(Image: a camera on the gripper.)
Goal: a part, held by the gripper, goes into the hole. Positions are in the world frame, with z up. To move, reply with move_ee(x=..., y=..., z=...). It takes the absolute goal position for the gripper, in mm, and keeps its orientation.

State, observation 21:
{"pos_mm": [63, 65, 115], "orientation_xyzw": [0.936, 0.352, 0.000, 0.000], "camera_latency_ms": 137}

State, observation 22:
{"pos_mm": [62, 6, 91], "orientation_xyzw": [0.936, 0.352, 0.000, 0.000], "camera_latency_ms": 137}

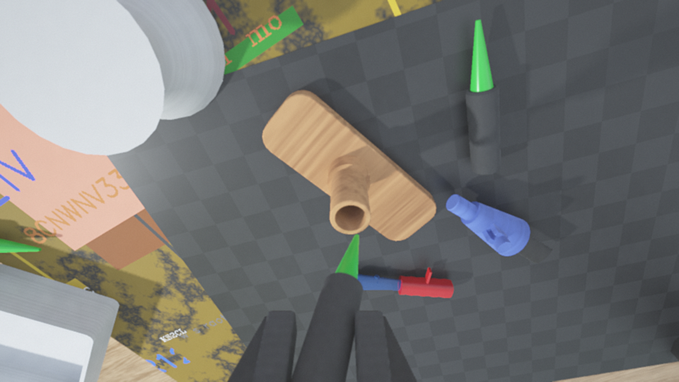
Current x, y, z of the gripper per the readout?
[62, 6, 91]

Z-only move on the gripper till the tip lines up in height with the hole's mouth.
move_ee(x=62, y=6, z=90)

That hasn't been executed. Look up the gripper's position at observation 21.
[63, 65, 115]
